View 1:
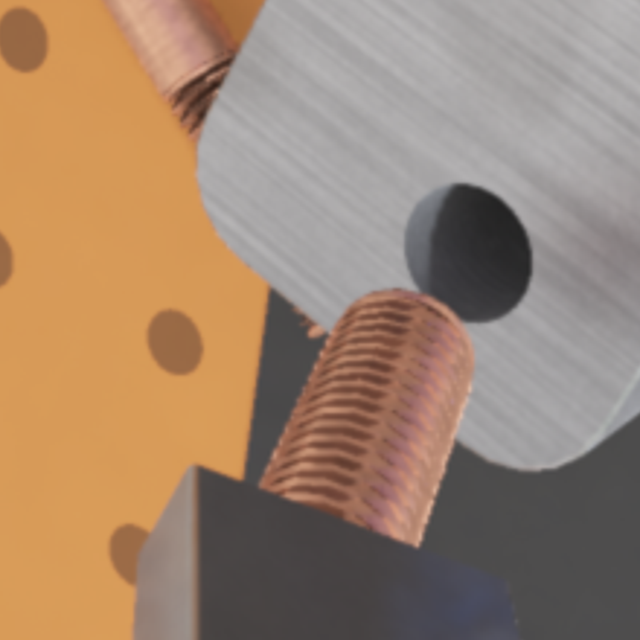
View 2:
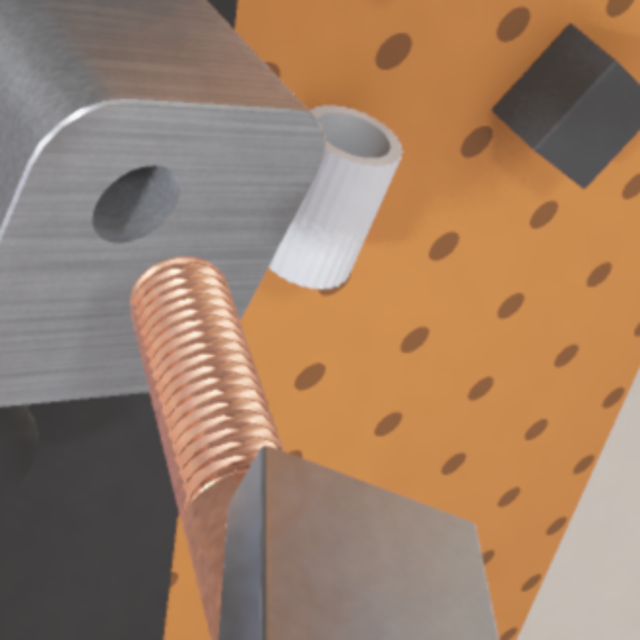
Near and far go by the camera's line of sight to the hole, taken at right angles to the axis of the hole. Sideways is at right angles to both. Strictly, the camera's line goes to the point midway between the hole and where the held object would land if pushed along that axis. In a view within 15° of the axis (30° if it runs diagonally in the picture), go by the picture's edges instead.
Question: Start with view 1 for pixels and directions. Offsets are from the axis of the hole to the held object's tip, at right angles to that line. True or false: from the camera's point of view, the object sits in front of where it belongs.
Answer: True
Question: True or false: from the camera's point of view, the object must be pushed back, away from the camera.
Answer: True
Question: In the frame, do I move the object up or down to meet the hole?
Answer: up
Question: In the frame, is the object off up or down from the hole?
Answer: down
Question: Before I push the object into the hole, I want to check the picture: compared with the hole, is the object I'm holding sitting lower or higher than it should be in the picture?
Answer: lower
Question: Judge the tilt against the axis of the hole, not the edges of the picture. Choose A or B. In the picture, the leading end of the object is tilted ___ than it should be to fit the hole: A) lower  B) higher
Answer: B
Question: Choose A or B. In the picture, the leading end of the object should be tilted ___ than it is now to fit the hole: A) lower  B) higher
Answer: A
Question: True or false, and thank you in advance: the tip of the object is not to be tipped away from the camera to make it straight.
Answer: True
